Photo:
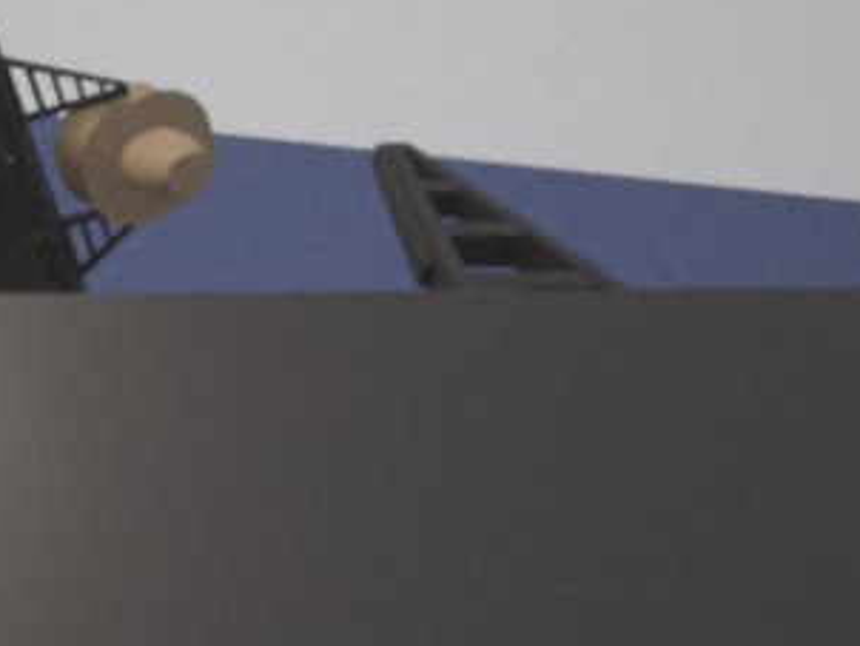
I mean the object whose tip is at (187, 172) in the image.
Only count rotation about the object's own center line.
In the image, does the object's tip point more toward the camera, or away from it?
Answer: toward
